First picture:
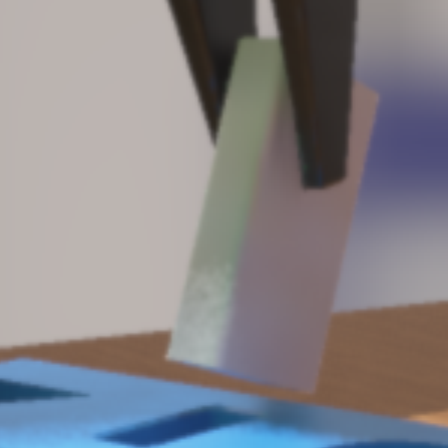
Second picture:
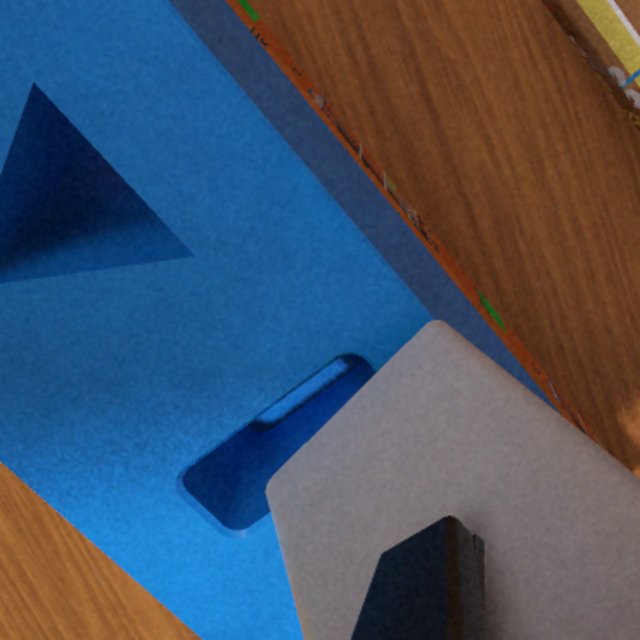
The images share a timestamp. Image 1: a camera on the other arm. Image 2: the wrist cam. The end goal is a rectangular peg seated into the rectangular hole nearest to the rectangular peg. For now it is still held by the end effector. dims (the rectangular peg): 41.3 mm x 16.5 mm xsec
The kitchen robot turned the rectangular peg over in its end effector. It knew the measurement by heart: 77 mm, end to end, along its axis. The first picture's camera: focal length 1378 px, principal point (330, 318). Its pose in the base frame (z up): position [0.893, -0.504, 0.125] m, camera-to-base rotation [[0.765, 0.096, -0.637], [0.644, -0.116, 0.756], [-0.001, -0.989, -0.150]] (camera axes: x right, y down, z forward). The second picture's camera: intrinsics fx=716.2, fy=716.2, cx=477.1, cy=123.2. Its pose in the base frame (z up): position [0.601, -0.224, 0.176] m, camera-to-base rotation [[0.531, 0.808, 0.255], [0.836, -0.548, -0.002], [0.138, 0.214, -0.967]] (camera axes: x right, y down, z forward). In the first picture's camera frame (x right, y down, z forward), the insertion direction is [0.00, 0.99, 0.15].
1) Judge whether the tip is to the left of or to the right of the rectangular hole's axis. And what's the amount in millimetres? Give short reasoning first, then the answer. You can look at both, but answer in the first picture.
Tip at (242, 377), rectangular hole at (182, 424)
Gap along the axis ≈ 8.7 mm
Pushed straight in, it lands at (243, 412)
Its miss has a component of 61.1 px to the right
Scale that way ≈ 4.25 px/mm
Offset = 61.1 / 4.25 = 14.4 mm
So: 14.4 mm right
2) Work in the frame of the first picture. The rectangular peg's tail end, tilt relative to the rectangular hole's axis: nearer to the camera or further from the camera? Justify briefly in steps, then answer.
If it were straight, the rectangular peg would be seen about 79° from end-on
It's seen about 92° from end-on
Its tail end leans 92 - 79 = 13° further from the camera, so its tip points nearer to the camera
So: Further
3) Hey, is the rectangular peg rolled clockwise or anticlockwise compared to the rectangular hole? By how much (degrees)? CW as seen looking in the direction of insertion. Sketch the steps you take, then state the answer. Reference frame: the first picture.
Across its tip, its midline runs from (216, 372) to (269, 382)
Matched to the rectangular hole, that would run from (217, 372) to (269, 382)
So it's rolled about 1° anticlockwise
So: 1 degree anticlockwise
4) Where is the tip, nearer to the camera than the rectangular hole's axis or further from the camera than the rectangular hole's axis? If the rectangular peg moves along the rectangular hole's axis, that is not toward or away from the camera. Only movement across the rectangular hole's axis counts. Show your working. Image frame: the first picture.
The first picture: tip at (242, 377), rectangular hole at (182, 424)
The second picture: tip at (381, 427), rectangular hole at (293, 447)
Let g be the gap along the axis, d the offset away from the first picture's camera, and s the offset to the right in the first picture
s ≈ 14.4 mm
In the first picture it looks 11.1 mm out along the axis: 0.97 g + 0.22 d - 0.01 s = 11.1
In the second picture it looks -4.3 mm out along the axis: 0.59 g - 0.8 d + 0.01 s = -4.3
Solving: g = 8.9 mm, d = 12.1 mm
So: Further
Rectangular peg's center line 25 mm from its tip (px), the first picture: (265, 276)
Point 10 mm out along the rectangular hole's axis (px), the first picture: (181, 382)
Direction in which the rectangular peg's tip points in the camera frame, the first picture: [-0.21, 0.97, -0.09]
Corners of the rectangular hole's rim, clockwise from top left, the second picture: (172, 482), (354, 349), (410, 412), (234, 541)
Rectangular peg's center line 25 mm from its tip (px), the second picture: (428, 500)
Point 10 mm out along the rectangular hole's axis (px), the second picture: (286, 484)
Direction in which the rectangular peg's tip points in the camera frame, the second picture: [-0.40, -0.04, 0.91]
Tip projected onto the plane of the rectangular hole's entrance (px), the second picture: (380, 399)
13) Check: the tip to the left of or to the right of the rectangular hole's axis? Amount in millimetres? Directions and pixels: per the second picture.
15.5 mm right
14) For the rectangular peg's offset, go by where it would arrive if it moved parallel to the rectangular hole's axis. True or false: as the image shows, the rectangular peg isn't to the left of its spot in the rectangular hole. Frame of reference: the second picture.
True
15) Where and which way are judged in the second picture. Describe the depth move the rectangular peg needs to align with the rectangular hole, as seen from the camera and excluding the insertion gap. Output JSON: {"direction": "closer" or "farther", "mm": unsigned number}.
{"direction": "farther", "mm": 10.4}
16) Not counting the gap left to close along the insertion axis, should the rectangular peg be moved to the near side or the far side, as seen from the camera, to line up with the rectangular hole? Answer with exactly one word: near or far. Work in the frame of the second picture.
far
